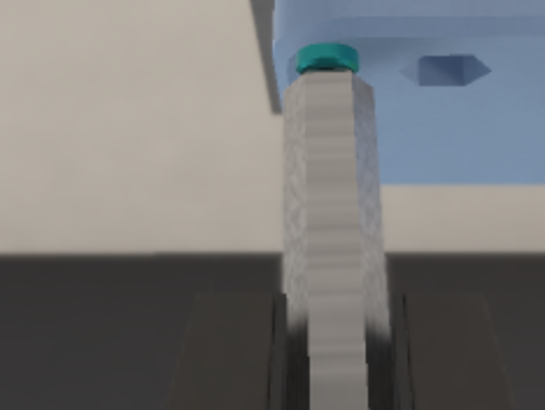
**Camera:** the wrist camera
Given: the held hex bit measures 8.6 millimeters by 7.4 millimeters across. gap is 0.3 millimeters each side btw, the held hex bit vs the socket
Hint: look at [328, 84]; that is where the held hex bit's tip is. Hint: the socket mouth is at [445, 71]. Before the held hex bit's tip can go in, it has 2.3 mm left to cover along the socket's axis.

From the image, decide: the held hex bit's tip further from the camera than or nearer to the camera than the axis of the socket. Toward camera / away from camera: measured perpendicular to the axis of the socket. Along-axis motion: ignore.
Nearer

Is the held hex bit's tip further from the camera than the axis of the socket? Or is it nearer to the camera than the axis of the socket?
Nearer

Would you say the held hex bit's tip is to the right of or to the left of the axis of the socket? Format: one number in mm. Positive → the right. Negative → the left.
-11.3

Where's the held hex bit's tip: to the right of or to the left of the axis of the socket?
Left

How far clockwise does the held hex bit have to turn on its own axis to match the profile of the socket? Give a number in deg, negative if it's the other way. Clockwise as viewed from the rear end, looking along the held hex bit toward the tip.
0

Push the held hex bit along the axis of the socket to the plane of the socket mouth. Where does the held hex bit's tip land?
[328, 61]
